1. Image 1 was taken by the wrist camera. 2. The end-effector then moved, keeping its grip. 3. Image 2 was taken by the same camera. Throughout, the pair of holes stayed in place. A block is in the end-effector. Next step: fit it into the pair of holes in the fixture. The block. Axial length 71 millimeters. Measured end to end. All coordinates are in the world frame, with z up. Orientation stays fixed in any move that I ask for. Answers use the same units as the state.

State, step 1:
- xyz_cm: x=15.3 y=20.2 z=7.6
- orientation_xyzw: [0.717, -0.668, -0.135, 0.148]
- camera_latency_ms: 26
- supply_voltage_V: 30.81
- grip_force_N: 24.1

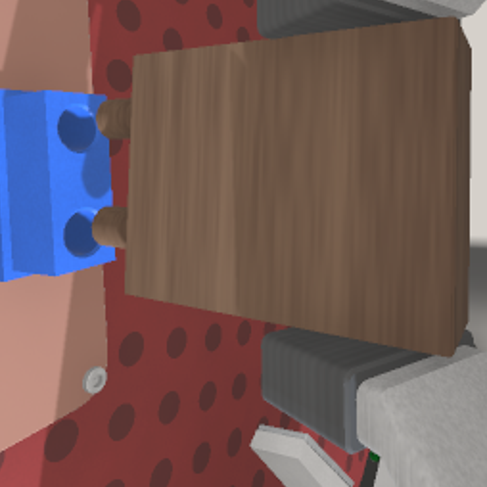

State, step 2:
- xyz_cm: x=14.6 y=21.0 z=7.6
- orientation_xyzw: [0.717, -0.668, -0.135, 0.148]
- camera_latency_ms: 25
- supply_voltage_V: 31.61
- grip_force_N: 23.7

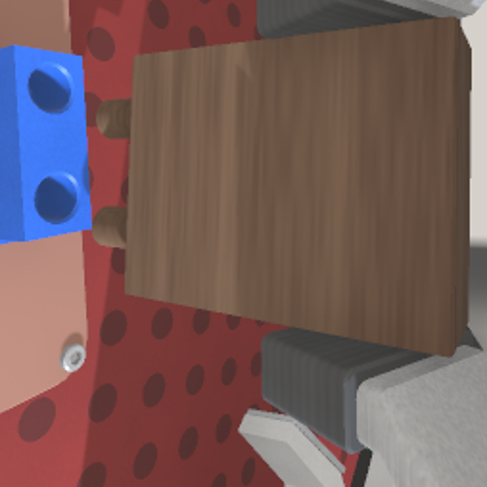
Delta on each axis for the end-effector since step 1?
x=-0.7 y=0.8 z=0.0
